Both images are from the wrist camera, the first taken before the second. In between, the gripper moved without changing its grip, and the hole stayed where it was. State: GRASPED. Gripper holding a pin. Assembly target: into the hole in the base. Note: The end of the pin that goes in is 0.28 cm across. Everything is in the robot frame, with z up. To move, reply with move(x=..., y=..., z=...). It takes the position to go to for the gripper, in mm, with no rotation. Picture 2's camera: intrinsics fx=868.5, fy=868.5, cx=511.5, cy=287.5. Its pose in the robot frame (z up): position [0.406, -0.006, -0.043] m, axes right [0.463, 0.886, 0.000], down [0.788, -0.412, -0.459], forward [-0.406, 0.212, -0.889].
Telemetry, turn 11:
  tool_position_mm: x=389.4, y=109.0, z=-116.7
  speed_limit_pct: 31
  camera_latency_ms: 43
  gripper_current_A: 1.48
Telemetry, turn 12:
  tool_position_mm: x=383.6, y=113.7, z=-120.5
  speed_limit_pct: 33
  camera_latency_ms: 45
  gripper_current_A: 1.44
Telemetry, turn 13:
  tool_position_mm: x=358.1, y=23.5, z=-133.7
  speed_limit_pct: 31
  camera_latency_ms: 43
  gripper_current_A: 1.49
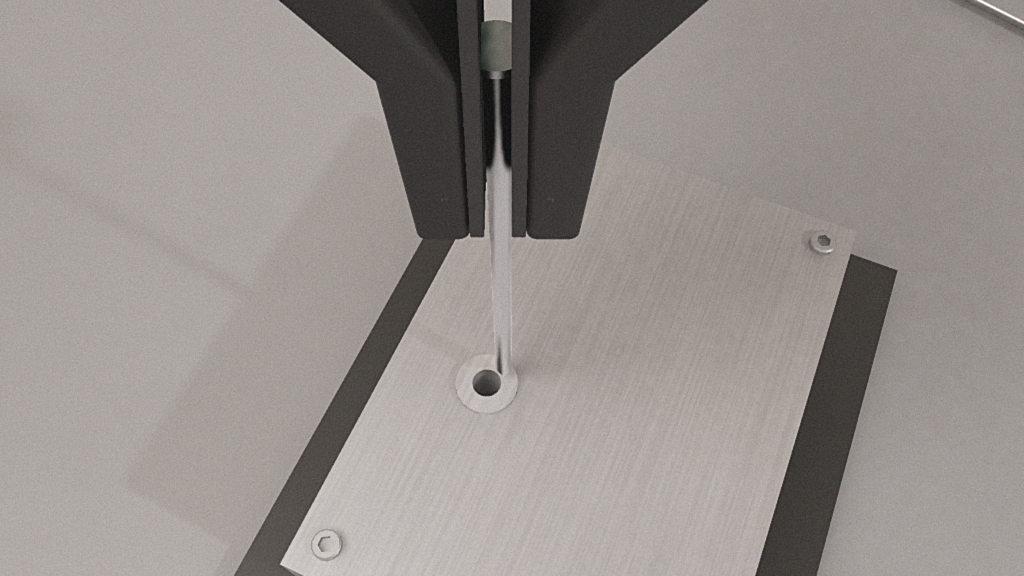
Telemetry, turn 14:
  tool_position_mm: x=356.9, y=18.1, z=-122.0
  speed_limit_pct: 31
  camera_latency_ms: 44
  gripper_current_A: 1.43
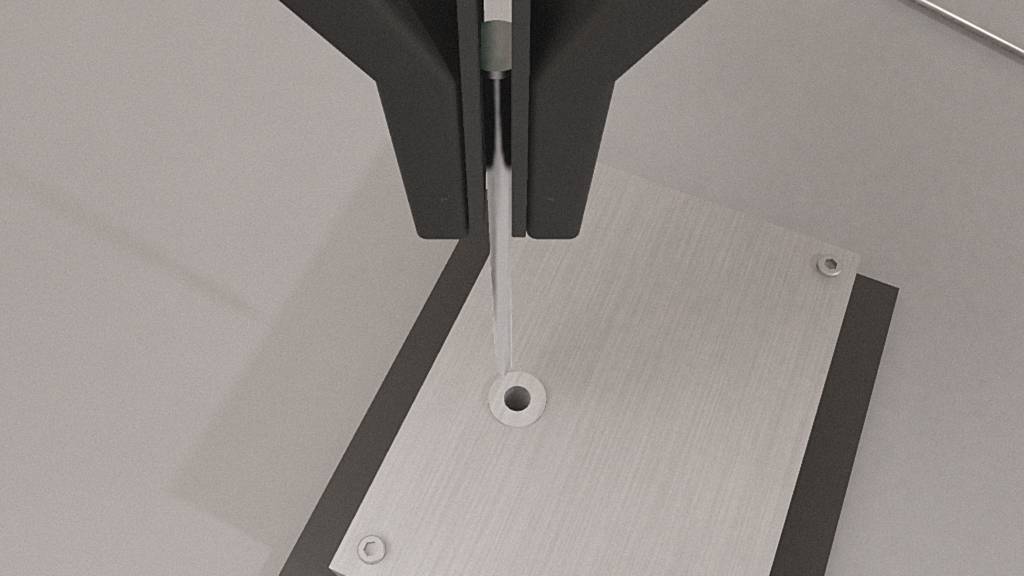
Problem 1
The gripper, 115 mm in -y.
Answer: move(x=356.9, y=-96.9, z=-122.0)

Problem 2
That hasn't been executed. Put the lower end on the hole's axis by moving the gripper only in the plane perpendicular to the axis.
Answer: move(x=358.0, y=20.3, z=-122.0)

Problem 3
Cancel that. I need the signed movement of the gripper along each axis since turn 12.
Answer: x=-26.7, y=-95.6, z=-1.5
